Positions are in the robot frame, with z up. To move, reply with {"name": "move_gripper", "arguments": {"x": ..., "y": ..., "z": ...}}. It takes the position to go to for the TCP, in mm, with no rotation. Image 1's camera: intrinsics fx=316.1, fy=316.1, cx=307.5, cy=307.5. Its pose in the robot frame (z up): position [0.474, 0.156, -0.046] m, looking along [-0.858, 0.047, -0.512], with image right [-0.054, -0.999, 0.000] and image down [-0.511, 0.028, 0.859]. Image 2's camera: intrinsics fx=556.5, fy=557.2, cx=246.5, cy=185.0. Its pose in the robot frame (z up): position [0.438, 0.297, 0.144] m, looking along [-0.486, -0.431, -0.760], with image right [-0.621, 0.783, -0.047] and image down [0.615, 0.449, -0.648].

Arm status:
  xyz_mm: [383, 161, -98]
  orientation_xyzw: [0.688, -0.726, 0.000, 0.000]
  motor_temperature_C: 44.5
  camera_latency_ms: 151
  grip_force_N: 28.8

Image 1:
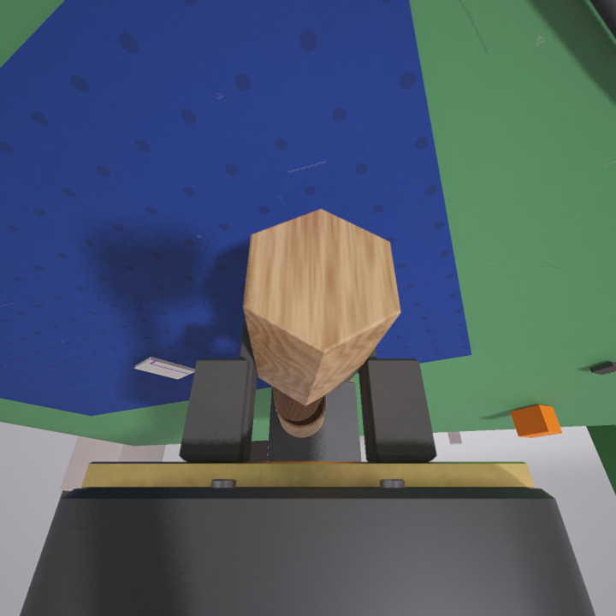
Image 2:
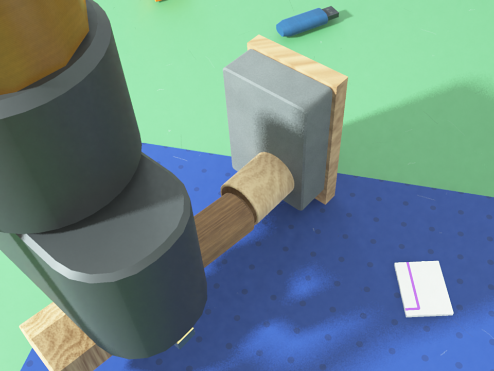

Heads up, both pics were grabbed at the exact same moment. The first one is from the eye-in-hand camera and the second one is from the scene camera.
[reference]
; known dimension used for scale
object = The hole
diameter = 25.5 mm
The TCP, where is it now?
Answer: [383, 161, -98]
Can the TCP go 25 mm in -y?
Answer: {"name": "move_gripper", "arguments": {"x": 383, "y": 136, "z": -98}}
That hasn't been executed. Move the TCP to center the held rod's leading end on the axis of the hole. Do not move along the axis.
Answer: {"name": "move_gripper", "arguments": {"x": 383, "y": 159, "z": -97}}
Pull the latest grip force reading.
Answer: 28.8 N
